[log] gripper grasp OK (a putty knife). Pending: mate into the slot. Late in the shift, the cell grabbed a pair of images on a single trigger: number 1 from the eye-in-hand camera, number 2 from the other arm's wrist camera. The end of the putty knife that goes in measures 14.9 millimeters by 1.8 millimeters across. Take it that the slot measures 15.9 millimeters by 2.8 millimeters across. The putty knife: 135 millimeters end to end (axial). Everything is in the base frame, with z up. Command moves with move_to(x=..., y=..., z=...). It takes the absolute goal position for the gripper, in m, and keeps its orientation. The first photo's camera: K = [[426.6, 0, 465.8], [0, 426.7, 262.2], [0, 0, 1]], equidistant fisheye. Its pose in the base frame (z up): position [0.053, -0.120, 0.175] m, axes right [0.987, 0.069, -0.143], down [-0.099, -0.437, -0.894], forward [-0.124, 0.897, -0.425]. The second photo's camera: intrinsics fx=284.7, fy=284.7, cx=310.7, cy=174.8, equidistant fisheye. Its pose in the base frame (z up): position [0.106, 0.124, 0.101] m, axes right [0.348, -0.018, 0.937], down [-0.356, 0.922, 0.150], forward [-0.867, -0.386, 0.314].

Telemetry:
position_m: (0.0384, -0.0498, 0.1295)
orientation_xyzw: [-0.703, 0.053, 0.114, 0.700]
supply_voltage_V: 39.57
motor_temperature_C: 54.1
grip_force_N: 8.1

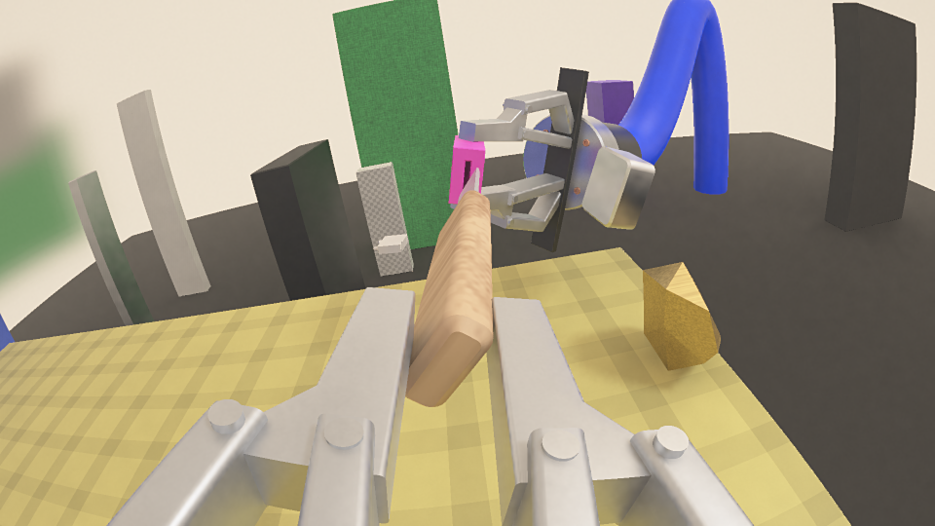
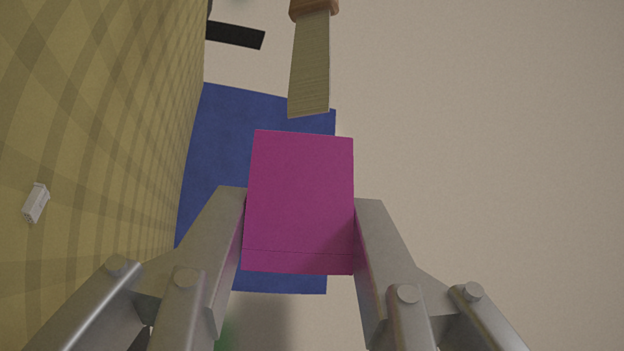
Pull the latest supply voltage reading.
39.57 V
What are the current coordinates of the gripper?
(0.0384, -0.0498, 0.1295)
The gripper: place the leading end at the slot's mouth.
move_to(x=0.0362, y=-0.0401, z=0.1287)
